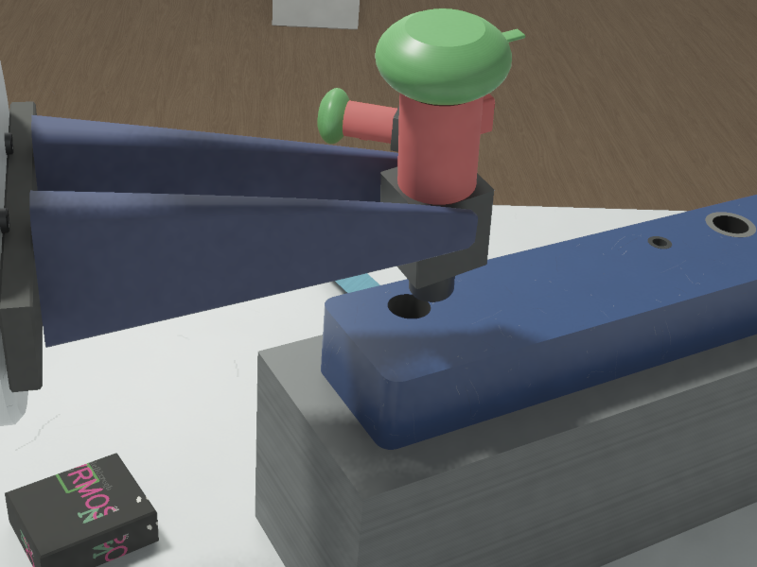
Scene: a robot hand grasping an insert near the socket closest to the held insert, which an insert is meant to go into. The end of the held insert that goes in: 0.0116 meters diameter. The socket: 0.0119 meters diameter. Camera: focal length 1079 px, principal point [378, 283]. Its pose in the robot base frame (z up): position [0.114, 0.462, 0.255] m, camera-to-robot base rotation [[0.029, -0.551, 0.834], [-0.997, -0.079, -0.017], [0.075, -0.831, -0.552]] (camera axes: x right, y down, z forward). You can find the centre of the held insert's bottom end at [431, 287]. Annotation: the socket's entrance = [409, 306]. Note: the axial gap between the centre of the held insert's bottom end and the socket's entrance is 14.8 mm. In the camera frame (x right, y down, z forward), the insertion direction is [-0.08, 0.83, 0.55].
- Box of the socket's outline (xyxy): [387, 294, 430, 319]
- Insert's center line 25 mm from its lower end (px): [435, 209]
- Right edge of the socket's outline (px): [430, 308]
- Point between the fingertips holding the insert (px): [458, 201]
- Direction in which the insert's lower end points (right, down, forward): [-0.01, 0.76, 0.65]
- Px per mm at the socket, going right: 3.7
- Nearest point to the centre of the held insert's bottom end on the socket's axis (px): [414, 260]
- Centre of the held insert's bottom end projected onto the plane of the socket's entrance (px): [425, 334]
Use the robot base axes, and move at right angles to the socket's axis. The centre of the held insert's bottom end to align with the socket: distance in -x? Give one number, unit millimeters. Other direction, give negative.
-12.5
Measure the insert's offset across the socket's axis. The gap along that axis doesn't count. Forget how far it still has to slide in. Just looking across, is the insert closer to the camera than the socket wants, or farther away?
closer
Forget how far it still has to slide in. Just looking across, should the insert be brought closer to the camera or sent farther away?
farther away
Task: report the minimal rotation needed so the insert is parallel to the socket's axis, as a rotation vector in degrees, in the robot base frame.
[4, 7, 0]
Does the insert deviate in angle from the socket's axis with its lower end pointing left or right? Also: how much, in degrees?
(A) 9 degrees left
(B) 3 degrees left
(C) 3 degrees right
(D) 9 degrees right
C
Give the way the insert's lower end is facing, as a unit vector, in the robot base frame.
[0.13, -0.06, -0.99]
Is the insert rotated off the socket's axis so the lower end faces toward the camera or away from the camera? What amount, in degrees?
8 degrees away
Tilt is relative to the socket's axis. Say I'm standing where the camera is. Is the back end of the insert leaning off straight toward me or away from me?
Toward
